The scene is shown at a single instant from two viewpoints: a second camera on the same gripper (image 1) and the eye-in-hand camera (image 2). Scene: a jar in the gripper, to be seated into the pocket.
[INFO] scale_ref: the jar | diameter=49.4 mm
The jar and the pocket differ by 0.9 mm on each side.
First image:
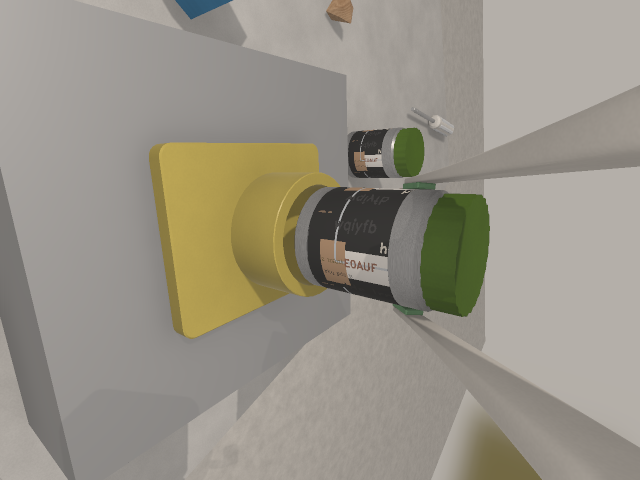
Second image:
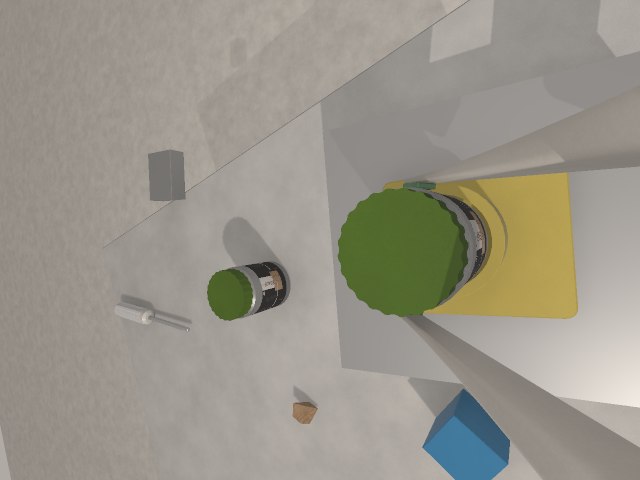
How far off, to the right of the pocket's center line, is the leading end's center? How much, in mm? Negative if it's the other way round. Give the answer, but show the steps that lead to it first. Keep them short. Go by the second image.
Leading end at (437, 242), pocket at (440, 241)
Gap along the axis ≈ 3.8 mm
Pushed straight in, it lands at (439, 241)
Its miss has a component of 0.7 px left
Scale that way ≈ 1.89 px/mm
Offset = 0.7 / 1.89 = 0.4 mm
=> -0.4
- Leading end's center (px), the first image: (324, 236)
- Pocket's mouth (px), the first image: (318, 235)
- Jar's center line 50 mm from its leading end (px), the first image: (420, 249)
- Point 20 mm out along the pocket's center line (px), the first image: (351, 240)
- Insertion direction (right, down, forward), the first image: [-0.79, -0.11, 0.60]
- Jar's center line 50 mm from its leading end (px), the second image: (411, 248)
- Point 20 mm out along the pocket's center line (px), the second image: (431, 243)
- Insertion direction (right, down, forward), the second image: [0.51, -0.05, 0.86]
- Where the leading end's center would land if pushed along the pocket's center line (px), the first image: (318, 235)
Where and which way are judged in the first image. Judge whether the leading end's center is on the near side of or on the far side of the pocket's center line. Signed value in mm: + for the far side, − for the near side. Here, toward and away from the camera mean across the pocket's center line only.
0.4
